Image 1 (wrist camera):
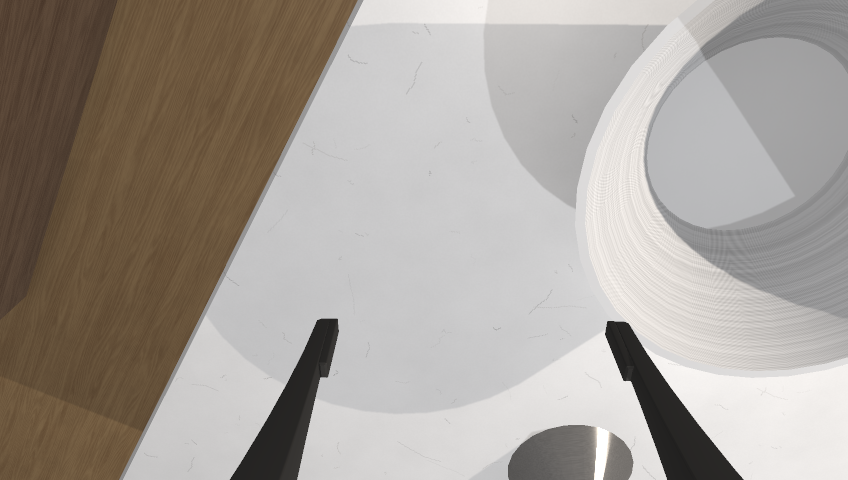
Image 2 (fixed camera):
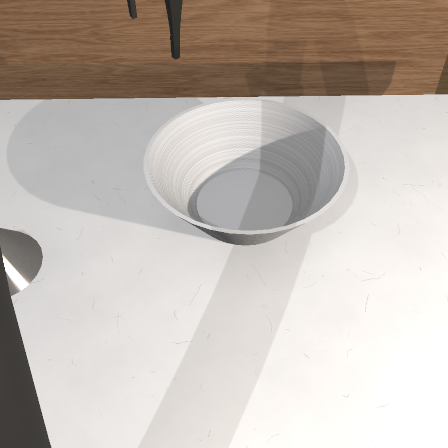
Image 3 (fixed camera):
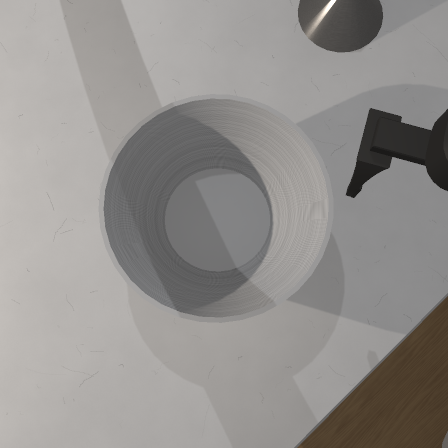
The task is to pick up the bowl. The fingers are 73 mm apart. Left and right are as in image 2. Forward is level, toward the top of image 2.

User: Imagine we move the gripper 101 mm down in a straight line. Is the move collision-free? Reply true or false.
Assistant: false
